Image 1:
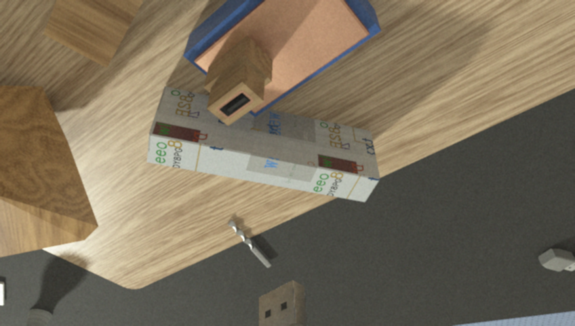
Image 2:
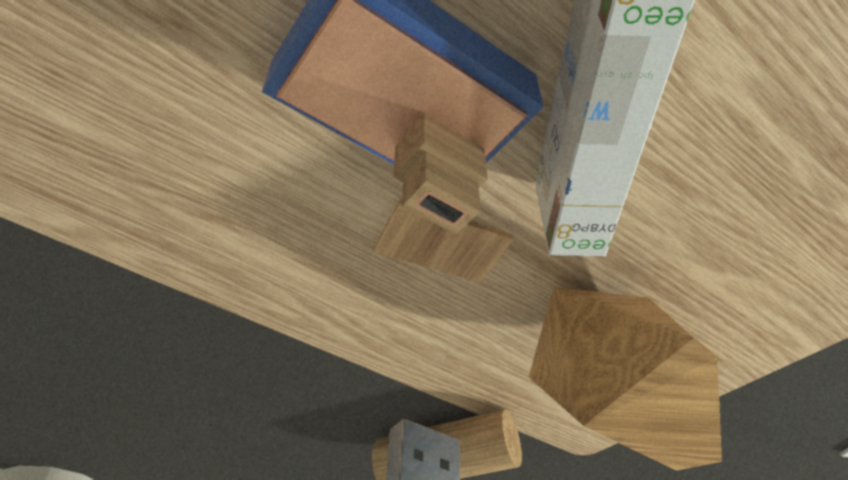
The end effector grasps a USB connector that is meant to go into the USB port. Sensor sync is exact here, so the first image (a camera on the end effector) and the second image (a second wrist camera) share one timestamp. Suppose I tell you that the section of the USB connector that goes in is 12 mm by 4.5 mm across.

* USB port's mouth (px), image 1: [234, 104]
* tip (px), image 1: [281, 291]
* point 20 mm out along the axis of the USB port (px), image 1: [229, 141]
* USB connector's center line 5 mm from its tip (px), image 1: [282, 310]
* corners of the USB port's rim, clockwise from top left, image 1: [218, 109], [242, 92], [251, 100], [228, 116]
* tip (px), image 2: [425, 434]
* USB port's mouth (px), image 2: [441, 208]
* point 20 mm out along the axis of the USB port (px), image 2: [443, 262]
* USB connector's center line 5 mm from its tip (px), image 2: [424, 461]
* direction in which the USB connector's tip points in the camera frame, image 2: [0.03, -0.69, 0.72]
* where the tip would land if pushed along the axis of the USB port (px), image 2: [424, 158]
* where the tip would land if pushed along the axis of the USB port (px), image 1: [283, 104]

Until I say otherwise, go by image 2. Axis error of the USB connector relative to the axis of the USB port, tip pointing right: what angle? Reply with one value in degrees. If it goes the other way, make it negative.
1.8

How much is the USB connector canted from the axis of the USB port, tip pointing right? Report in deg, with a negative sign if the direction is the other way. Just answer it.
1.8

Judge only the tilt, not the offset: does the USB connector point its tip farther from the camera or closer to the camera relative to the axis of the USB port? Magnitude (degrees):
farther, 2.5°

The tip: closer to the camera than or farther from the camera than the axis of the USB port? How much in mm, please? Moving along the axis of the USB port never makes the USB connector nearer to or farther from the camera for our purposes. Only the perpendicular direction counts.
closer, 17.8 mm

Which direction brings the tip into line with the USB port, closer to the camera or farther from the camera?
farther

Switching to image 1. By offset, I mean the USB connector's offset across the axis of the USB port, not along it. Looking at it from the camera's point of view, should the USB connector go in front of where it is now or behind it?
behind

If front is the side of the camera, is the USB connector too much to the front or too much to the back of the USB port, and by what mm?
Too much to the front, 2.2 mm.
